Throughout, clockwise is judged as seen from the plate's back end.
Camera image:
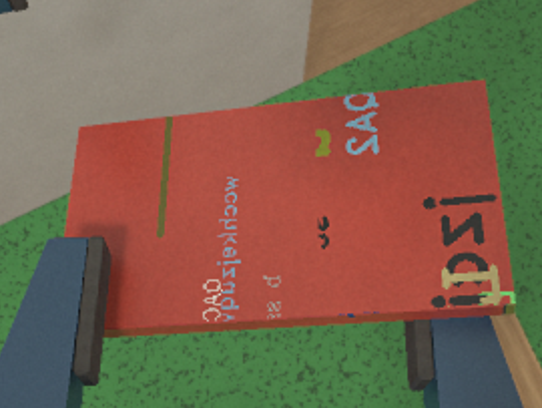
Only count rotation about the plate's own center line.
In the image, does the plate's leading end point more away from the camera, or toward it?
Away

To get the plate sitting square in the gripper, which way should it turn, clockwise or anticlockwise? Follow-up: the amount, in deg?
14° clockwise
